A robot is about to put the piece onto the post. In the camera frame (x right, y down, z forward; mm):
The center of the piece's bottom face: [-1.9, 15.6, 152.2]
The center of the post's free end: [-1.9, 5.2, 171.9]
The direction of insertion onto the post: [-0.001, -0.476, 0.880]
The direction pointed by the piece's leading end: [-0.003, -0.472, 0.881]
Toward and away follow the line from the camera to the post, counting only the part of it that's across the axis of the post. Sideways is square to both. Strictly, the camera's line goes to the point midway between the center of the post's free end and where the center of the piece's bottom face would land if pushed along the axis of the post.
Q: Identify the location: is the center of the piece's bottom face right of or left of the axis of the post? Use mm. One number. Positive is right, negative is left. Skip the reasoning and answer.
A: 0

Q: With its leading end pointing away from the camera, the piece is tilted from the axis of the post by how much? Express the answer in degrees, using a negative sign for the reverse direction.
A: 0

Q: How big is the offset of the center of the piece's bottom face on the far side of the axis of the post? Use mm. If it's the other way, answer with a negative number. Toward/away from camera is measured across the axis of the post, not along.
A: 0
